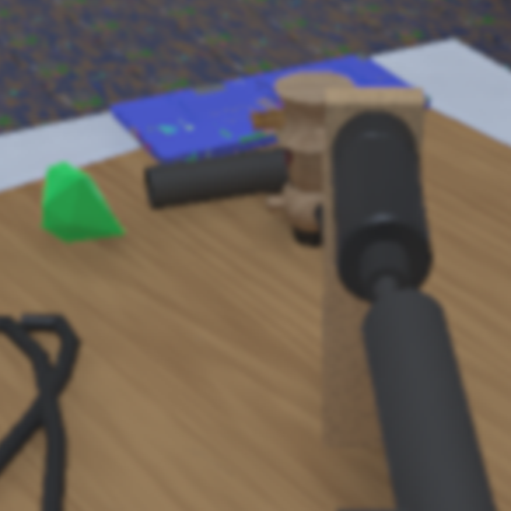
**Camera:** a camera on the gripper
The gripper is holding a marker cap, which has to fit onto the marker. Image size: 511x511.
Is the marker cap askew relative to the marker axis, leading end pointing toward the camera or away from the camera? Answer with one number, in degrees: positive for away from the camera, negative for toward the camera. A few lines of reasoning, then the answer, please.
Leading end at (403, 323)
30 mm back along its center line: (437, 472)
If it were straight, that would be at (417, 450)
The difference has a component of 26.4 px away from the camera
At about 6.18 px/mm, that's 26.4 / 6.18 = 4.3 mm
Its tail end leans asin(4.3 / 30) = 8° that way, so its leading end points toward the camera
Answer: -8
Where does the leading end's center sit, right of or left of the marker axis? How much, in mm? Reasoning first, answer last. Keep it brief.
Leading end at (403, 323), marker at (388, 305)
Gap along the axis ≈ 10.6 mm
Pushed straight on, it lands at (399, 285)
Its miss has a component of 12.6 px right
Scale that way ≈ 6.61 px/mm
Offset = 12.6 / 6.61 = 1.9 mm
Answer: Right, 1.9 mm
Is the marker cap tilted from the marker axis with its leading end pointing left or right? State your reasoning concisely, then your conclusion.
Leading end at (403, 323)
30 mm back along its center line: (437, 472)
If it were straight, that would be at (417, 450)
The difference has a component of 18.1 px right
At about 7.87 px/mm, that's 18.1 / 7.87 = 2.3 mm
Its tail end leans asin(2.3 / 30) = 4° that way, so its leading end points left
Answer: Left
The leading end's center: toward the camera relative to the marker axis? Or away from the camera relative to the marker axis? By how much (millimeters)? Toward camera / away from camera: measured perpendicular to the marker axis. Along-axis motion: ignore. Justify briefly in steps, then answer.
Leading end at (403, 323), marker at (388, 305)
Gap along the axis ≈ 10.6 mm
Pushed straight on, it lands at (399, 285)
Its miss has a component of 18.3 px toward the camera
Scale that way ≈ 5.86 px/mm
Offset = 18.3 / 5.86 = 3.1 mm
Answer: Toward, 3.1 mm
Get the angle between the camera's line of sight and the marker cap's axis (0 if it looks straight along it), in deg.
40°
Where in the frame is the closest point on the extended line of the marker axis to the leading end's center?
(392, 343)
